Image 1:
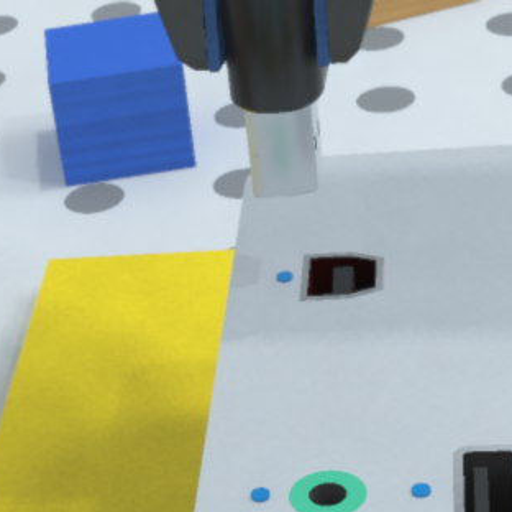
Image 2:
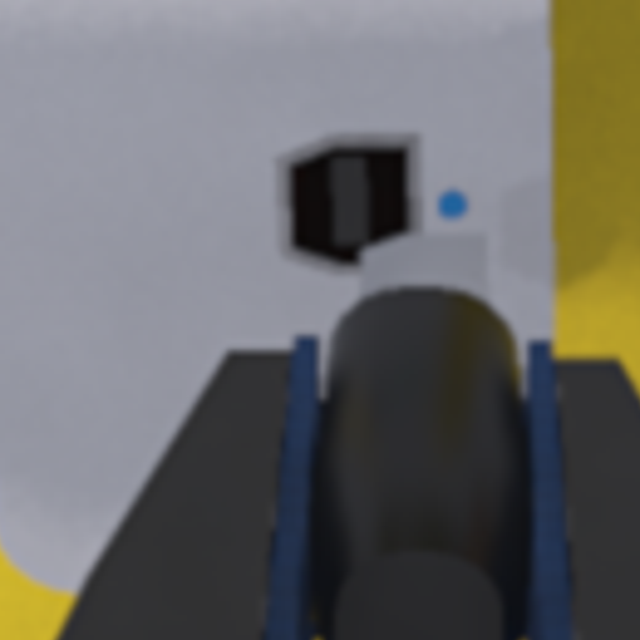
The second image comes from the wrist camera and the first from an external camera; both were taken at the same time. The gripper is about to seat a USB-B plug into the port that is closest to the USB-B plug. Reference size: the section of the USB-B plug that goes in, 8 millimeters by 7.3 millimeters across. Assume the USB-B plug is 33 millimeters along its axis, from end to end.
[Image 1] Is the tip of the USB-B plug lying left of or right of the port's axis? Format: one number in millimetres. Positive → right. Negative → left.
-5
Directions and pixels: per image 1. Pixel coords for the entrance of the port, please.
(342, 275)
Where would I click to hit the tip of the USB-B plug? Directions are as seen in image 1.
(289, 180)
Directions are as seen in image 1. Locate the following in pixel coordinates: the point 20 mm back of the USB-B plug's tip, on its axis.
(273, 19)
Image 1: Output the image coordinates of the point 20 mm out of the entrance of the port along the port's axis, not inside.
(329, 124)
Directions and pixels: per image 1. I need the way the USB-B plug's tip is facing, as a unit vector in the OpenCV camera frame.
[0.14, 0.81, 0.56]
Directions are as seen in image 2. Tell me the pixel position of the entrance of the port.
(349, 205)
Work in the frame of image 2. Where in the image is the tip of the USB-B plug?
(423, 291)
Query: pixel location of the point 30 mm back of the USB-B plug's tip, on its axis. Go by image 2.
(419, 607)
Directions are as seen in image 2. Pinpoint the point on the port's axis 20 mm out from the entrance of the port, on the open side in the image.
(334, 359)
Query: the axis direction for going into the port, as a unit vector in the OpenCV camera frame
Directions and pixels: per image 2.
[0.04, -0.30, 0.95]
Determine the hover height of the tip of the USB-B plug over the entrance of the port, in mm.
14 mm
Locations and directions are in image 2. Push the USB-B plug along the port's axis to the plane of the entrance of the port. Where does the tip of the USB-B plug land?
(425, 192)
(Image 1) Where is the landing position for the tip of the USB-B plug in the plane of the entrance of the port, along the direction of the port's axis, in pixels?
(299, 281)
